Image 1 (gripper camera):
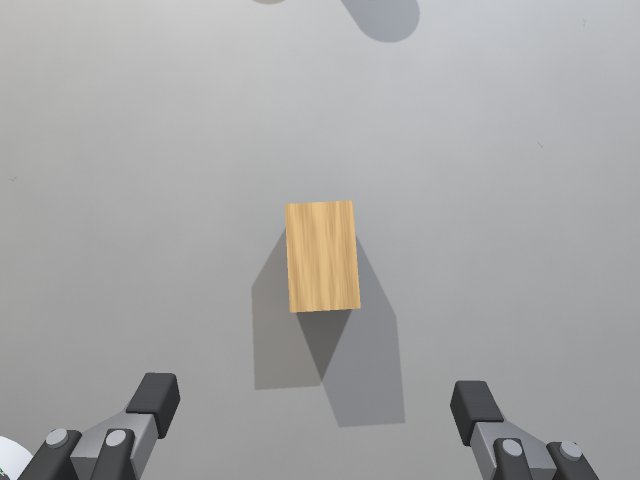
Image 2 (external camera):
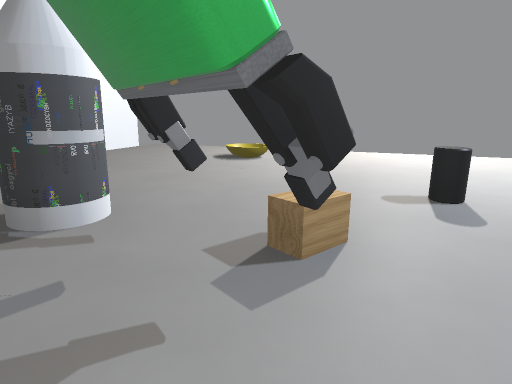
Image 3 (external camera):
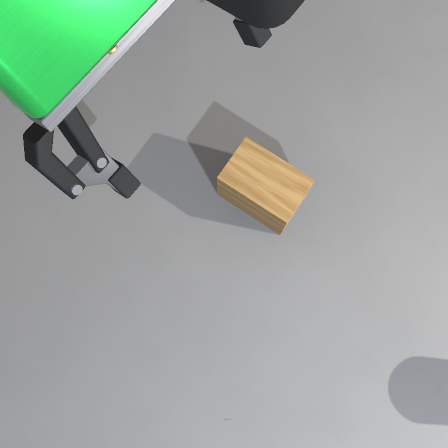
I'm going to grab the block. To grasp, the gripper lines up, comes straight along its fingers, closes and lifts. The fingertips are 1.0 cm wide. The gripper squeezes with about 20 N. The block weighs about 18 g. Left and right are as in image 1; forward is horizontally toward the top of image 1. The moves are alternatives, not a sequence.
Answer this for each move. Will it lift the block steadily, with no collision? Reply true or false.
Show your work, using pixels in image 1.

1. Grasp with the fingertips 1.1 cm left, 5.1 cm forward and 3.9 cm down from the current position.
Open fingertips: [191, 243] and [390, 248]
Their height above the table: 0.5 cm
Way in: clear.
The fingers overlap it by 3.3 cm from their tips.
Width at the pads: 2.5 cm
Once gripped, the pads press on it head-on.
Weight: about 18 g
Center of mass: [321, 259]
The pads can hold that.
Answer: true

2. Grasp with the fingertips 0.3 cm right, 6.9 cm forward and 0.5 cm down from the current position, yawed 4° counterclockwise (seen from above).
Open fingertips: [201, 191] and [444, 180]
Their height above the table: 3.8 cm
Way in: clear.
Between the pads: nothing. They close 1.1 cm to the side of it.
Answer: false

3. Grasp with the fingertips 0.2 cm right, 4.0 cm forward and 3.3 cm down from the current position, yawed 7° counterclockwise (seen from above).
Open fingertips: [217, 280] and [424, 261]
Their height above the table: 1.0 cm
Way in: clear.
The fingers overlap it by 2.5 cm from their tips.
Width at the pads: 2.5 cm
Once gripped, the pads press on it head-on.
Weight: about 18 g
Center of mass: [321, 259]
The pads can hold that.
Answer: true

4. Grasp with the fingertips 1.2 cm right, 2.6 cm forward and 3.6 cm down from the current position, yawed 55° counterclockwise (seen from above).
Open fingertips: [283, 393] and [403, 223]
Their height above the table: 0.7 cm
Way in: clear.
The fingers overlap it by 1.3 cm from their tips.
They meet a corner or a slope.
That's too steep for friction to hold.
Answer: false

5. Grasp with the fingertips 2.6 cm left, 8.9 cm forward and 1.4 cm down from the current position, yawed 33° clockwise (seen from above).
Open fingertips: [159, 81] and [340, 203]
Their height above the table: 2.9 cm
Way in: a finger hits the block at [334, 219].
Answer: false

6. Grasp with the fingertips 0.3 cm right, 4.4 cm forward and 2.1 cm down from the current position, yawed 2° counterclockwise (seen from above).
Open fingertips: [211, 260] and [435, 256]
Their height above the table: 2.3 cm
Way in: clear.
The fingers overlap it by 1.1 cm from their tips.
Width at the pads: 2.5 cm
Once gripped, the pads press on it head-on.
Weight: about 18 g
Center of mass: [321, 259]
The pads can hold that.
Answer: true

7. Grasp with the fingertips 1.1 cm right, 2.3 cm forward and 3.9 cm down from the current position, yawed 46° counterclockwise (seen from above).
Open fingertips: [267, 386] and [412, 241]
Their height above the table: 0.4 cm
Way in: clear.
The fingers overlap it by 1.0 cm from their tips.
They meet a corner or a slope.
That's too steep for friction to hold.
Answer: false

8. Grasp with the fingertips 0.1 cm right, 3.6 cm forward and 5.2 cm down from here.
Open fingertips: [224, 280] and [412, 284]
Their height above the table: -0.8 cm
Way in: a finger hits the table at [214, 307].
Answer: false
